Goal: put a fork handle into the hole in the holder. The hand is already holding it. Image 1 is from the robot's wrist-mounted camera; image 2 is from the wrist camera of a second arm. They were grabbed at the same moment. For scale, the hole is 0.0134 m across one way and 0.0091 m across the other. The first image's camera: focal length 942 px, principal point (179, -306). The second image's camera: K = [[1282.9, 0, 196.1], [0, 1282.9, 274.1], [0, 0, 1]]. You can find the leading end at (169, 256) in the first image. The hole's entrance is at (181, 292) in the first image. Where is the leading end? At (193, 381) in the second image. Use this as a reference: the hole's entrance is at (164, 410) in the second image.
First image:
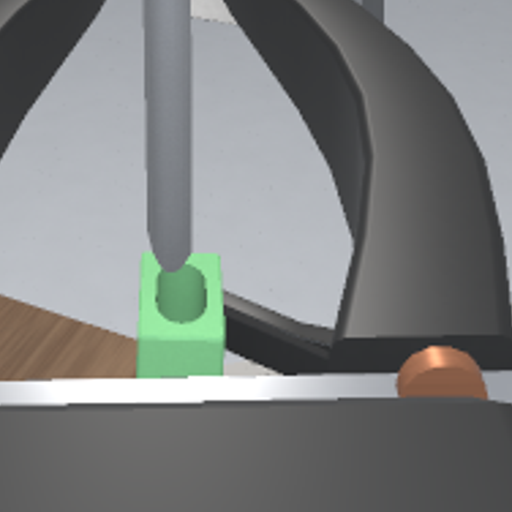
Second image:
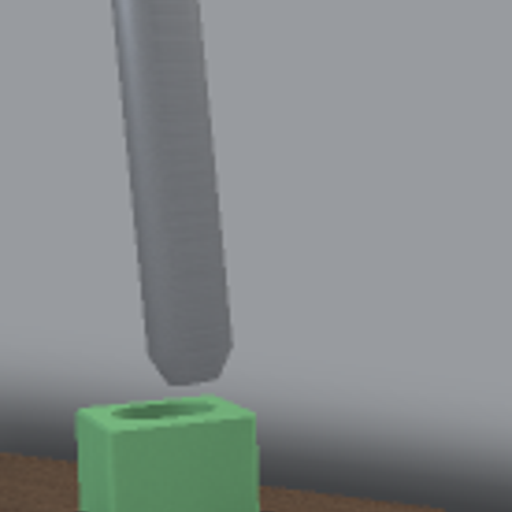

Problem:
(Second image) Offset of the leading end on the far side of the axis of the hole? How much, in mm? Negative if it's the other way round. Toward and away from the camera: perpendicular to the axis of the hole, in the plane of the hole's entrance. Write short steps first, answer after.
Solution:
The second image: leading end at (193, 381), hole at (164, 410)
The first image: leading end at (169, 256), hole at (181, 292)
Let g be the gap along the axis, d the offset away from the second image's camera, and s the offset to the right in the second image
s ≈ 3.9 mm
In the second image it looks 3.5 mm out along the axis: 0.98 g + 0.19 d = 3.5
In the first image it looks -2.4 mm across the axis (right is positive): -0.96 d + 0.29 s = -2.4
Solving: g = 2.9 mm, d = 3.7 mm
So: 3.7

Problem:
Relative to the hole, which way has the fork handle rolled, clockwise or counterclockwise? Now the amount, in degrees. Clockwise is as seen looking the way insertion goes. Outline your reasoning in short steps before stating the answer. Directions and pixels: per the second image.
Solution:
Across its leading end, its midline runs from (170, 385) to (216, 377)
Matched to the hole, that would run from (168, 385) to (218, 377)
So it's rolled about 13° counterclockwise
So: 13 degrees counterclockwise

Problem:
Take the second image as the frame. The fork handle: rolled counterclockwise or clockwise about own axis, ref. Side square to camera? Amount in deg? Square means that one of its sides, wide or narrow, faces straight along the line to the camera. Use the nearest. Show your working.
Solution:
Across its leading end, its midline runs from (170, 385) to (216, 377)
Square to the camera, that would run from (166, 384) to (220, 378)
So it's rolled about 32° counterclockwise
So: 32 degrees counterclockwise

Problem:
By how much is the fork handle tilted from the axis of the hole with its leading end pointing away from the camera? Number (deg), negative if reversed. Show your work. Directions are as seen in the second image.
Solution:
If it were straight, the fork handle would be seen about 80° from end-on
It's seen about 82° from end-on
Its tail end leans 82 - 80 = 2° farther from the camera, so its leading end points closer to the camera
So: -2

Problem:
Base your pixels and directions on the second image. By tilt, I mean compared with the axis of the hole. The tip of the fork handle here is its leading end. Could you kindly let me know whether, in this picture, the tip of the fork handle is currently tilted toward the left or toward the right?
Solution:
The tip is tilted toward the right.

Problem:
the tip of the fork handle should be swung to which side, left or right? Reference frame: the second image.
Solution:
left
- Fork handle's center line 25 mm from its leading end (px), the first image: (168, 141)
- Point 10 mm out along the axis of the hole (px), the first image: (183, 244)
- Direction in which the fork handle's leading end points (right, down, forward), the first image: [0.01, 0.97, 0.24]
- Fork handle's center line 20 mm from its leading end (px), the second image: (178, 225)
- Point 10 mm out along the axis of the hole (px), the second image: (160, 331)
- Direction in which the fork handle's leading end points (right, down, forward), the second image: [0.10, 0.99, 0.06]
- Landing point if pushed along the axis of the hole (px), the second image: (194, 403)
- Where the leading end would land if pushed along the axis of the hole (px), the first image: (169, 270)

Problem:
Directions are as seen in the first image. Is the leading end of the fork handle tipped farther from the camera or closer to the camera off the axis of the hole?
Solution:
Farther

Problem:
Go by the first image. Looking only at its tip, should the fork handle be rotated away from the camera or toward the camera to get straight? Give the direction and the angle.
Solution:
Toward the camera, 3°
